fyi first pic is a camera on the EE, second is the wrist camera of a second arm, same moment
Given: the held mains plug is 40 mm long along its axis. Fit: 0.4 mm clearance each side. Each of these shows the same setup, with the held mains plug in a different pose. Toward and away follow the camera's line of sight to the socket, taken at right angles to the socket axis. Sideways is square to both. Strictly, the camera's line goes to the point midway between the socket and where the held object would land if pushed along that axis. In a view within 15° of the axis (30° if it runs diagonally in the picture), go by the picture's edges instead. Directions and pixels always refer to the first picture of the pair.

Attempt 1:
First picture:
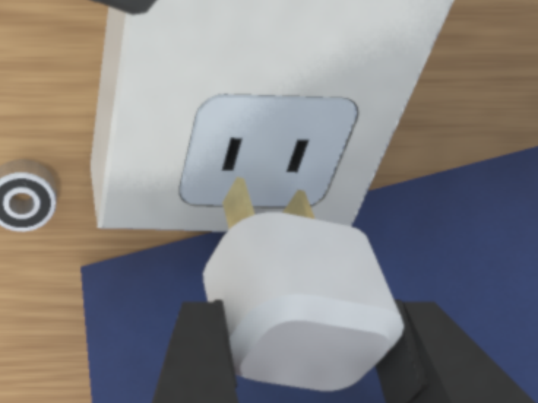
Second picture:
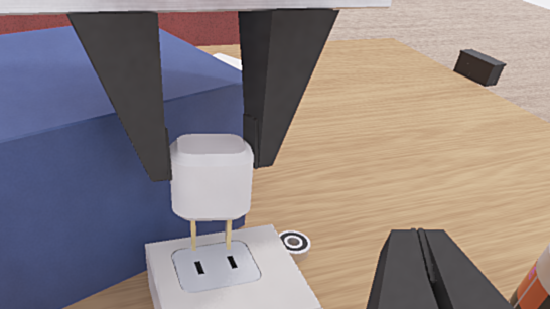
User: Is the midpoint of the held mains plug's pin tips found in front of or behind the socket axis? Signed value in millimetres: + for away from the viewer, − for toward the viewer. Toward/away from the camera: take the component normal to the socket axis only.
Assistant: 5.4

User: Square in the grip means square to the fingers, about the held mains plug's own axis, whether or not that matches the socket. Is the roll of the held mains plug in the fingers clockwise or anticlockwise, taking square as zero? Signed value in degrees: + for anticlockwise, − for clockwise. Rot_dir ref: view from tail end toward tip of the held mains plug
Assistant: -13

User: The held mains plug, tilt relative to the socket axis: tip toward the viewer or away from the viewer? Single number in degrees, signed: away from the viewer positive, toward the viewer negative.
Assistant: -4

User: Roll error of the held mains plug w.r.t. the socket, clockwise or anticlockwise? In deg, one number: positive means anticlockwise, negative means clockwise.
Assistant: -11
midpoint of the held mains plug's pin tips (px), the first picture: [262, 195]
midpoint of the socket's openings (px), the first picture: [264, 155]
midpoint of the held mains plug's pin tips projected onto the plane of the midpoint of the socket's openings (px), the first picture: [257, 182]
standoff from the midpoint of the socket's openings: 4.3 mm

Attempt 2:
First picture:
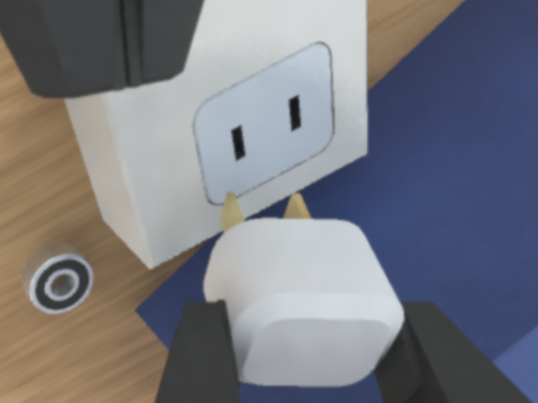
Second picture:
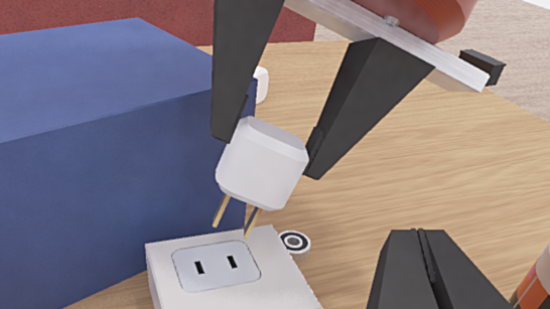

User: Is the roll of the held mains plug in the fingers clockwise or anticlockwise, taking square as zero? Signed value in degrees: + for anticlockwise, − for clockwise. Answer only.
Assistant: -1

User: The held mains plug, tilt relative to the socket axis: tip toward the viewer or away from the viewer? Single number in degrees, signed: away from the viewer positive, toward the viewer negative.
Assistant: 12

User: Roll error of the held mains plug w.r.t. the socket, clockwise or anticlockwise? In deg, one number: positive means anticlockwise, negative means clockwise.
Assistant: -20
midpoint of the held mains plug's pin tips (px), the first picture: [258, 205]
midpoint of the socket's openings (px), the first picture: [266, 128]
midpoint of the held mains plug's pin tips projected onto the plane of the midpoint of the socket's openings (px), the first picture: [237, 189]
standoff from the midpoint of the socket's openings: 7.7 mm

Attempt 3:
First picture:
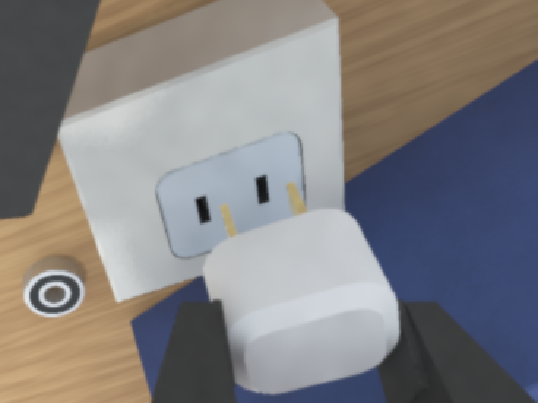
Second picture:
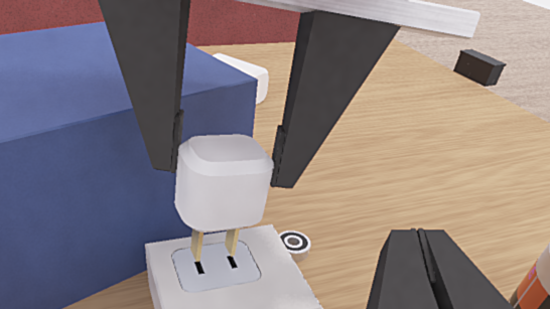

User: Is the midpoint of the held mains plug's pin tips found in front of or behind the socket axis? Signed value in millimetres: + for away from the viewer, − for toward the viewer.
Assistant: -3.8

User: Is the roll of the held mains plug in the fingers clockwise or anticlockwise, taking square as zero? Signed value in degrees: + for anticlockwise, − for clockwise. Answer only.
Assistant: 24

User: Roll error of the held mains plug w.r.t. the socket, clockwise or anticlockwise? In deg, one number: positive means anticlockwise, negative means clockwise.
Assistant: 4
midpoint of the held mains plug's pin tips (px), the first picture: [258, 205]
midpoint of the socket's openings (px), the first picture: [232, 200]
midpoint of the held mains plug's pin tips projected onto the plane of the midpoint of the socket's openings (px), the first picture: [243, 177]
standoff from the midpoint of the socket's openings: 10.2 mm

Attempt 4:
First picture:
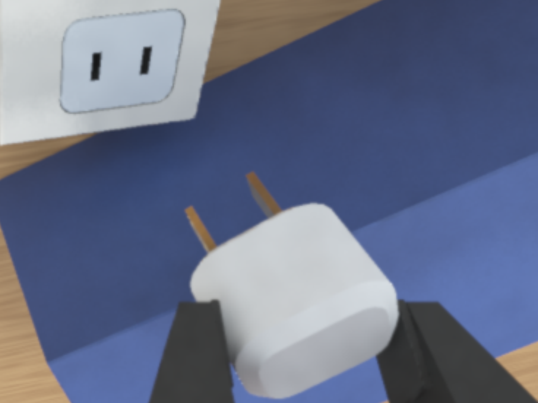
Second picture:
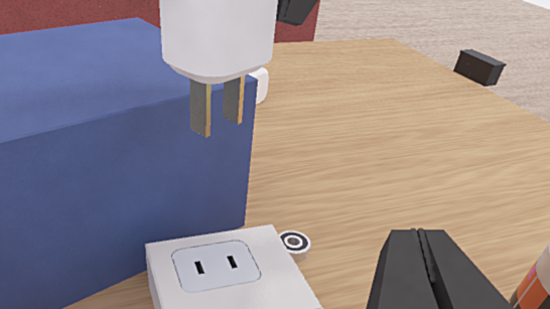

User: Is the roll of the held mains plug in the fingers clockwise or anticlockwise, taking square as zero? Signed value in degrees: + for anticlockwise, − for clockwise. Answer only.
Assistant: 28

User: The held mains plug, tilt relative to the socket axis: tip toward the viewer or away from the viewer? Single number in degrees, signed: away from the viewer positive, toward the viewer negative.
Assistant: 0

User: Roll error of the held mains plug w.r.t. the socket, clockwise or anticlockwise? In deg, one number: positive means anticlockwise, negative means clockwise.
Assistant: 29
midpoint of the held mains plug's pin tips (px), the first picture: [221, 200]
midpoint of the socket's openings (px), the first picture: [121, 63]
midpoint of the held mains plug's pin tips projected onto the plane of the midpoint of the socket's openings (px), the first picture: [128, 58]
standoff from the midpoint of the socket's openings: 55.3 mm

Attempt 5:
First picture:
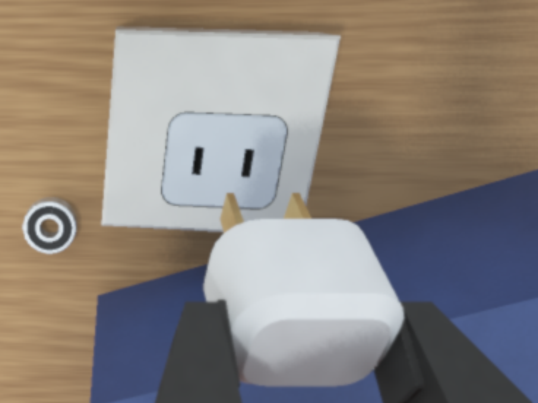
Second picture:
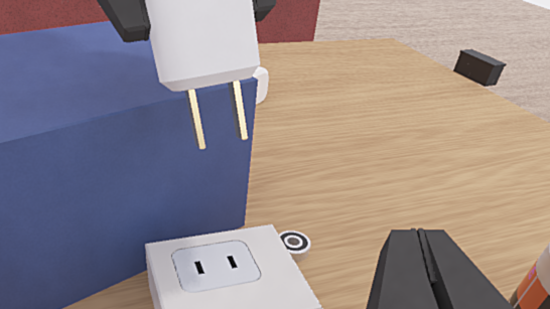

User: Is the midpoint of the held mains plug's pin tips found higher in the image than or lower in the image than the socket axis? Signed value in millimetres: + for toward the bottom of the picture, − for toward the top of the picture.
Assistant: -1.7

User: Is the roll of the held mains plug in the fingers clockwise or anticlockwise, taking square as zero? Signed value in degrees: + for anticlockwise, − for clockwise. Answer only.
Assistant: 0

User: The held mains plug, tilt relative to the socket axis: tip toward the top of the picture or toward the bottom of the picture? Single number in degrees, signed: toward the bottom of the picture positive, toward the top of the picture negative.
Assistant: -21

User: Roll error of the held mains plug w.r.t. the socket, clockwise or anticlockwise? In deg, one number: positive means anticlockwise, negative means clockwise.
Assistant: 0
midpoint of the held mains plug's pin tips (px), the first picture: [258, 205]
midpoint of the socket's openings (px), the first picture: [222, 162]
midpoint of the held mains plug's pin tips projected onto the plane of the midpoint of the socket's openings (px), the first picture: [225, 155]
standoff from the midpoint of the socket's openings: 50.4 mm
